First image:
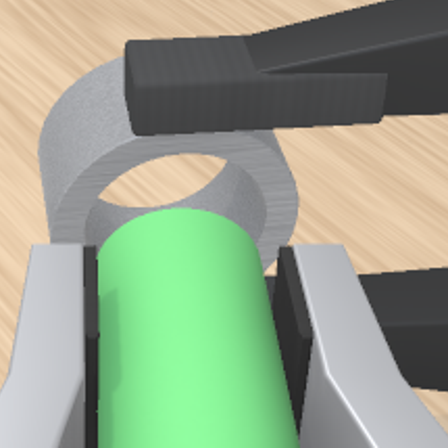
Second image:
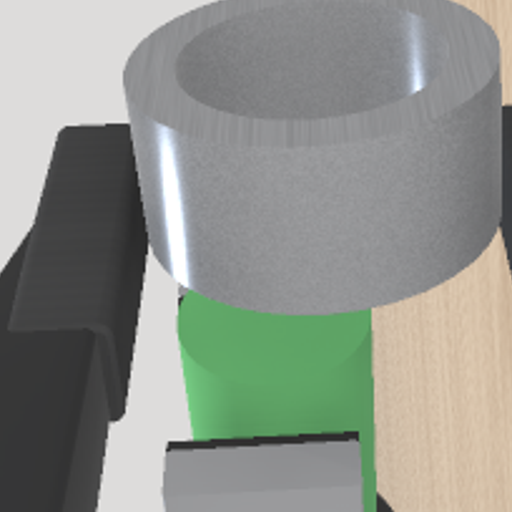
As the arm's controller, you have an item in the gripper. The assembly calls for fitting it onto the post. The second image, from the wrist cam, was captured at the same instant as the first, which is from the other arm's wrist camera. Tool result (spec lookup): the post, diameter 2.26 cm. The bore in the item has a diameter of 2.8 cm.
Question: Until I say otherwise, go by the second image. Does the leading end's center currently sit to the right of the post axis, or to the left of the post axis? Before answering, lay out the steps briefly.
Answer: Leading end at (325, 211), post at (274, 314)
Gap along the axis ≈ 15.9 mm
Pushed straight on, it lands at (330, 319)
Its miss has a component of 56.0 px right
Scale that way ≈ 8.65 px/mm
Offset = 56.0 / 8.65 = 6.5 mm
Answer: Right
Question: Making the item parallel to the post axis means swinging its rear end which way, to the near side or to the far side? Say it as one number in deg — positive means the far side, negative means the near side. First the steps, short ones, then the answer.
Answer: Leading end at (325, 211)
10 mm back along its center line: (318, 130)
If it were straight, that would be at (321, 136)
The difference has a component of 7.0 px to the far side
At about 5.59 px/mm, that's 7.0 / 5.59 = 1.3 mm
Its rear end leans asin(1.3 / 10) = 7° that way, so its leading end points to the near side
Answer: -7
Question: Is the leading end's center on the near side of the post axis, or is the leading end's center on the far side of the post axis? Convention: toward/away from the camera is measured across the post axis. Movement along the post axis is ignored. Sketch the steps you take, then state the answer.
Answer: The second image: leading end at (325, 211), post at (274, 314)
The first image: leading end at (176, 225), post at (177, 272)
Let g be the gap along the axis, d the offset away from the second image's camera, and s the offset to the right in the second image
s ≈ 6.5 mm
In the second image it looks 10.4 mm out along the axis: 0.73 g + 0.68 d - 0.02 s = 10.4
In the first image it looks 0.6 mm across the axis (right is positive): -0.99 d - 0.16 s = 0.6
Solving: g = 16.0 mm, d = -1.7 mm
Answer: Near side
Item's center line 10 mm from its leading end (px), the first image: (162, 180)
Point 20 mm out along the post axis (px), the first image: (166, 173)
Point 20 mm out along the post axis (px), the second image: (262, 176)
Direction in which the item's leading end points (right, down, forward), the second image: [0.06, 0.86, 0.50]
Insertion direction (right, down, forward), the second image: [0.03, 0.80, 0.60]
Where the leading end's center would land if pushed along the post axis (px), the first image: (185, 307)
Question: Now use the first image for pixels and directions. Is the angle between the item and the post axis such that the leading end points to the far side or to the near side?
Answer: Far side
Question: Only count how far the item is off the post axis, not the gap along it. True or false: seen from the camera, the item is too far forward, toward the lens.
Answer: False
